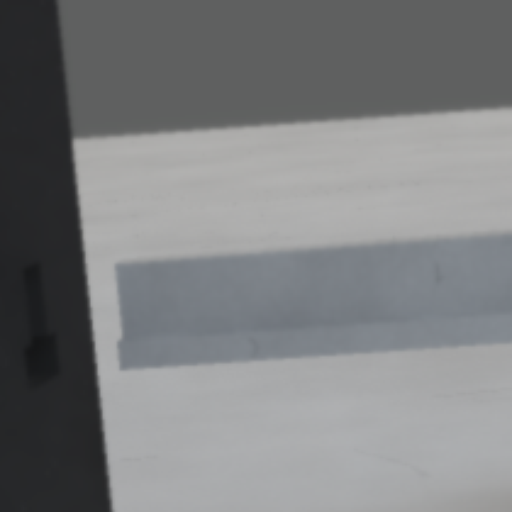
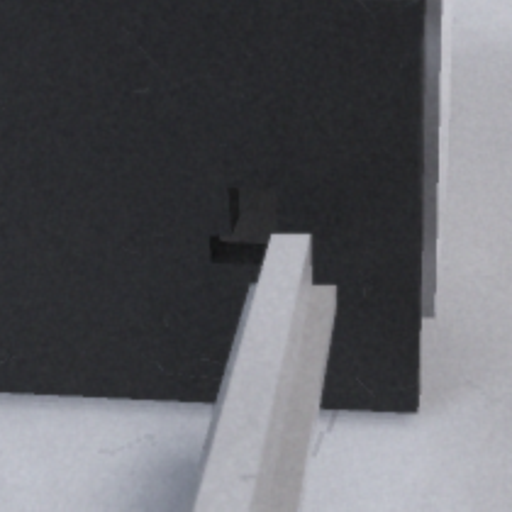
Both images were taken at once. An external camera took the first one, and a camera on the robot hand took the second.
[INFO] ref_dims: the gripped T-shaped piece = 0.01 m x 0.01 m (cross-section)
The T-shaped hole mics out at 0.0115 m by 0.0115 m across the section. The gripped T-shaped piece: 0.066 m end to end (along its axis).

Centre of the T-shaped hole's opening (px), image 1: (38, 324)
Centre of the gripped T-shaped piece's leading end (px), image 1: (124, 312)
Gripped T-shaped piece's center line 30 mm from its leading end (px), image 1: (425, 290)
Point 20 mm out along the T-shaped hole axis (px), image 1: (239, 311)
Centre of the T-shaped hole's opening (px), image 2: (254, 227)
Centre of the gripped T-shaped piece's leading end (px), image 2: (292, 269)
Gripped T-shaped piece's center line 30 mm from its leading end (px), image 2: (236, 504)
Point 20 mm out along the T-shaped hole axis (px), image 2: (207, 350)
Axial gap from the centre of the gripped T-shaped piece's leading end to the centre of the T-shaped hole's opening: 7.1 mm
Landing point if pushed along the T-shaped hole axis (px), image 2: (304, 230)
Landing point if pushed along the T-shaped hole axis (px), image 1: (55, 316)

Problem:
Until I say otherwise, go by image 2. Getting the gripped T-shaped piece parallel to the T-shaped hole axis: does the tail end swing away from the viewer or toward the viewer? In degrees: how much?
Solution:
Away, 1°

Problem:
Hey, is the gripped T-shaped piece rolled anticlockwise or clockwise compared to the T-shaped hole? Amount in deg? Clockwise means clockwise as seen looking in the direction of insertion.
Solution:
0°

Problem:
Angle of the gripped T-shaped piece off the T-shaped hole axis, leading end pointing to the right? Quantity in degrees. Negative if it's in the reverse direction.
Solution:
-2

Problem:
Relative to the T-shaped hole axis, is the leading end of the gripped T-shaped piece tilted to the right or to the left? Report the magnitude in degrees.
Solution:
Left, 2°
